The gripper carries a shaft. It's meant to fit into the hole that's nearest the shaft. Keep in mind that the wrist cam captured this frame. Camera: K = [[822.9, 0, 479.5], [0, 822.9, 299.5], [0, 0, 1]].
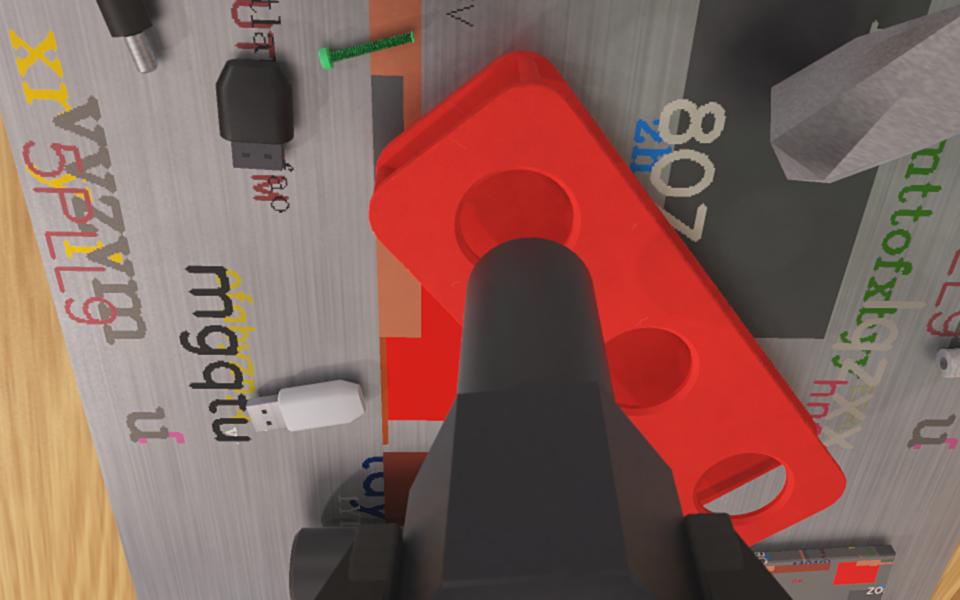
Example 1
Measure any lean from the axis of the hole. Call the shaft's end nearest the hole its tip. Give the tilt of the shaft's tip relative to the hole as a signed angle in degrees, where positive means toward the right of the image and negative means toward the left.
+3°

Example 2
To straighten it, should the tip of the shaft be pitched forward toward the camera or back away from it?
The tip should be pitched forward toward the camera.

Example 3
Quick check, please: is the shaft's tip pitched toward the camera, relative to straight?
No
